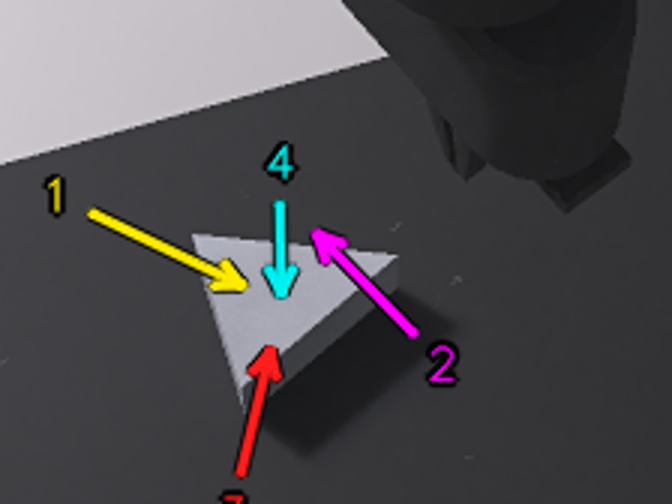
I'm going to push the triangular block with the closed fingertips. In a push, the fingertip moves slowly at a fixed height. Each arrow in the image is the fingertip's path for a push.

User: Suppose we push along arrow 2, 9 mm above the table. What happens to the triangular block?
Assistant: It slides, and turns counterclockwise by about 50° (seen from above).
